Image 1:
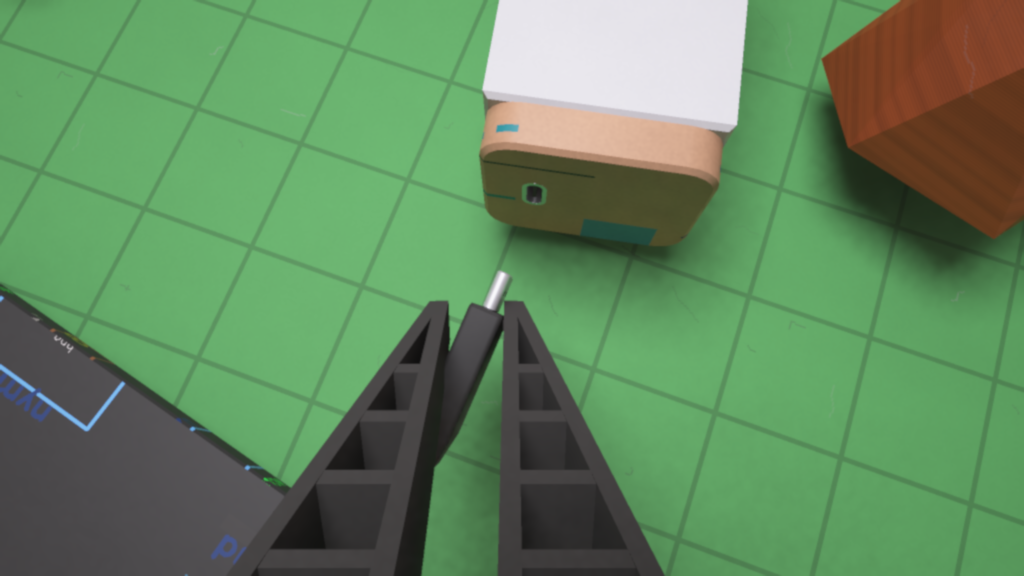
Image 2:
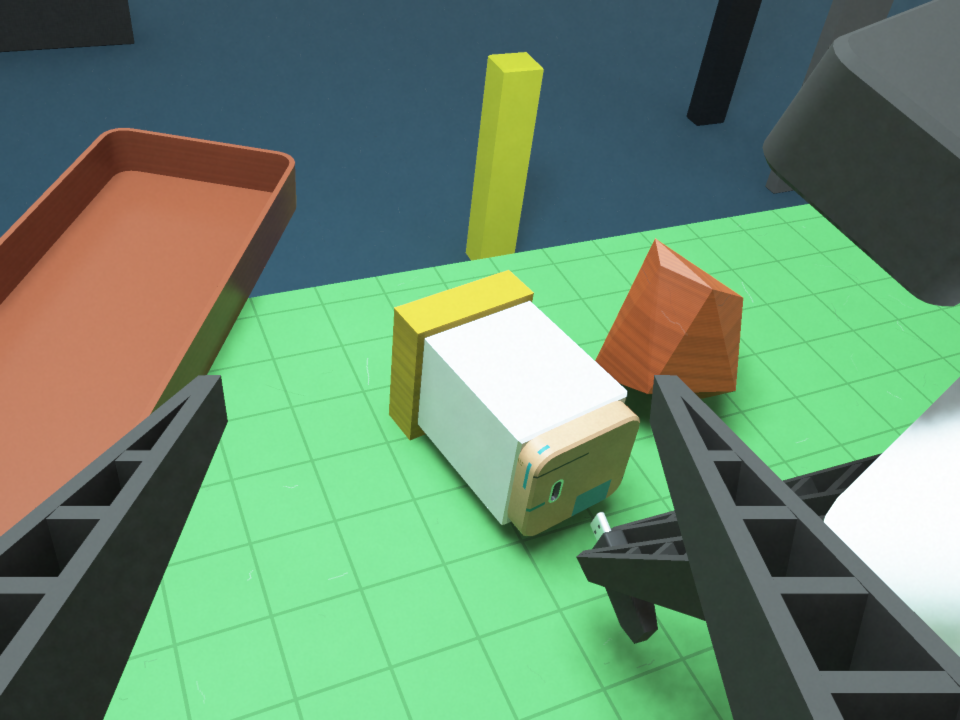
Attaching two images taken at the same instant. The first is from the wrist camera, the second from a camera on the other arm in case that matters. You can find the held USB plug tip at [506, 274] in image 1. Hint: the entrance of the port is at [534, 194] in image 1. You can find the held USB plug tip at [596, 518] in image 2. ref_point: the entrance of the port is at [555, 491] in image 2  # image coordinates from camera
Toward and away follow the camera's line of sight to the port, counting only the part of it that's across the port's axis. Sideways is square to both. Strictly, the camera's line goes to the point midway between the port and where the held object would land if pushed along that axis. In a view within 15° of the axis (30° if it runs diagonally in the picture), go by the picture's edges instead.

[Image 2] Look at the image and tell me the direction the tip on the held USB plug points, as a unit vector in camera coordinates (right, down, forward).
[-0.30, -0.80, 0.52]
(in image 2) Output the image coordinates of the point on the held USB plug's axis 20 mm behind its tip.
[623, 581]
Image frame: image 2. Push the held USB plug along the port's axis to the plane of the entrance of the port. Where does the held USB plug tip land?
[555, 473]
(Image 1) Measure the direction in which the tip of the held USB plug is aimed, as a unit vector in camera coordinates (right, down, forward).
[0.40, -0.92, 0.03]
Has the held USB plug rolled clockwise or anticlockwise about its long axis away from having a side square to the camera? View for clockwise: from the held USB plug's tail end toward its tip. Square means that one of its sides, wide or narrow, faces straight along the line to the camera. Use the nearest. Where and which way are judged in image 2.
clockwise
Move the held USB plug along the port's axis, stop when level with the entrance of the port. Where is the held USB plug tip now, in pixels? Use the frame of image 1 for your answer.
[523, 172]
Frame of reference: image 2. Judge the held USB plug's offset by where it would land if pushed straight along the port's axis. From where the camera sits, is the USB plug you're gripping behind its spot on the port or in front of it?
In front
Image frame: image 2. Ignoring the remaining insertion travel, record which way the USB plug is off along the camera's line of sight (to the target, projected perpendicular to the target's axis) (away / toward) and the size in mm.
Toward, 9 mm
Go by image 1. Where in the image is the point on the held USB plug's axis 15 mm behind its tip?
[472, 351]
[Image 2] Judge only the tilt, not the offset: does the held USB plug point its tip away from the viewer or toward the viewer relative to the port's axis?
toward
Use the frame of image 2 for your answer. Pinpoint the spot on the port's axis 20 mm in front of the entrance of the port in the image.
[596, 535]
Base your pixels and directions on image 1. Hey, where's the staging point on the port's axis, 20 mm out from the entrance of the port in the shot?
[518, 290]
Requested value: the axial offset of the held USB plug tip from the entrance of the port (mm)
20
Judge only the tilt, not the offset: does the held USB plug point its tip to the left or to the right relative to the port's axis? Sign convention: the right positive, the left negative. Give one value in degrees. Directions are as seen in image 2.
19
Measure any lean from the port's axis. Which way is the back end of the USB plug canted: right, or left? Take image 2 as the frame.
It's canted left.
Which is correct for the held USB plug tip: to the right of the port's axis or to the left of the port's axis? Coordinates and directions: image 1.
left
